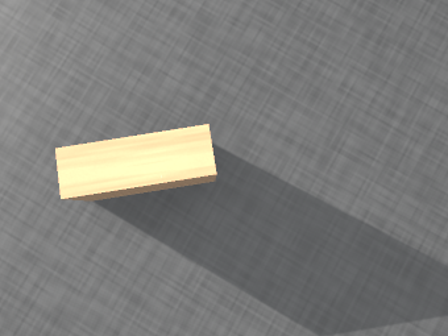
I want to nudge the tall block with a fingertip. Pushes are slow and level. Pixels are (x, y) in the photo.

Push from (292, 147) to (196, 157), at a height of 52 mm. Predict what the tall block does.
It slides along with almost no turn.

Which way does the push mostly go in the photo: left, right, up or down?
left
